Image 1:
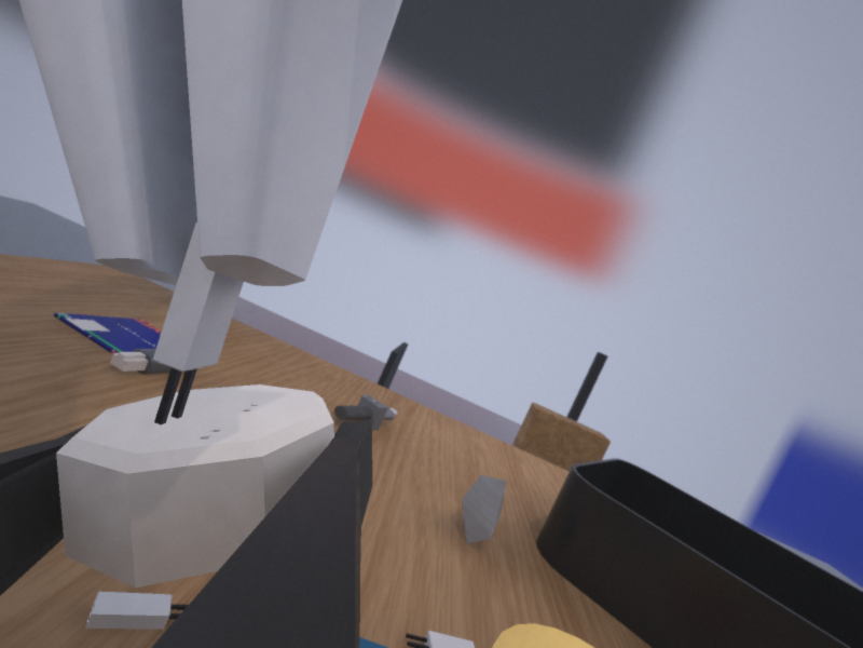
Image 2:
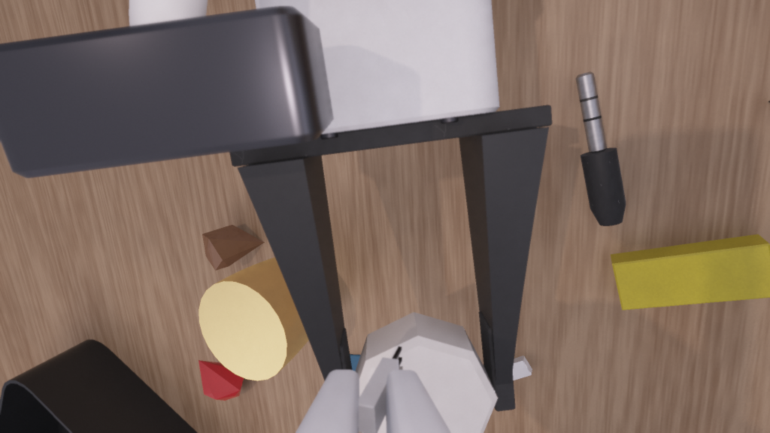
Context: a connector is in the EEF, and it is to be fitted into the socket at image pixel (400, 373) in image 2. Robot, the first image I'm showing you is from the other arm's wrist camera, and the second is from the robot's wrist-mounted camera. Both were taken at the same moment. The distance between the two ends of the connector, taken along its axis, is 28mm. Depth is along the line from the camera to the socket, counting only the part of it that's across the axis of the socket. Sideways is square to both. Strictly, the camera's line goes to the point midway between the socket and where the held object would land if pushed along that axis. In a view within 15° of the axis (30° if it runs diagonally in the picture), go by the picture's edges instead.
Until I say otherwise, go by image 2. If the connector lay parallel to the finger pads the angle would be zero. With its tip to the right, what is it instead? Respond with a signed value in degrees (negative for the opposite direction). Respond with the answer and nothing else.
20
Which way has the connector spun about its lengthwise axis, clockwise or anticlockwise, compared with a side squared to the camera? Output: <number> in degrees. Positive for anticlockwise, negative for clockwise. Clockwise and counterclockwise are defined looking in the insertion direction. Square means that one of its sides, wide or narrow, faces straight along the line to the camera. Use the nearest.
25
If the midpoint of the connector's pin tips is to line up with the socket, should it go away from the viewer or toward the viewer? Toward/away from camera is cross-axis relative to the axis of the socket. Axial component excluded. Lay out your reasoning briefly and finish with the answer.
Image 2: tip at [400, 353], socket at [400, 373]
Image 1: tip at [168, 419], socket at [210, 433]
Let g be the gap along the axis, d the offset away from image 2's camera, and s the offset to the right in image 2
s ≈ 0.4 mm
In image 2 it looks -5.6 mm out along the axis: 0.52 g + 0.85 d = -5.6
In image 1 it looks 2.8 mm out along the axis: 0.95 g + 0.26 d + 0.15 s = 2.8
Solving: g = 5.6 mm, d = -10.0 mm
=> Away
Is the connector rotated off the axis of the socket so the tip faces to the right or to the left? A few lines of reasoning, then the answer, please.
Tip at [400, 353]
20 mm back along its center line: [377, 397]
If it were straight, that would be at [403, 394]
The difference has a component of 26.8 px to the left
At about 4.04 px/mm, that's 26.8 / 4.04 = 6.6 mm
Its back end leans asin(6.6 / 20) = 19° that way, so its tip points to the right
=> Right
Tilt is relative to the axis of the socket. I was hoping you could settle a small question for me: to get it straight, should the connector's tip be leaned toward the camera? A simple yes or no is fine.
No
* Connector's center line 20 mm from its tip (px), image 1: [210, 287]
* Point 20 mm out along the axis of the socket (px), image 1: [204, 313]
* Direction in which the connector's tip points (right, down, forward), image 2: [0.32, -0.27, 0.91]
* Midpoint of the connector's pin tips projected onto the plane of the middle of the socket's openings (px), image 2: [399, 343]
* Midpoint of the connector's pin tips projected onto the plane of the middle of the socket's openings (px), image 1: [170, 457]
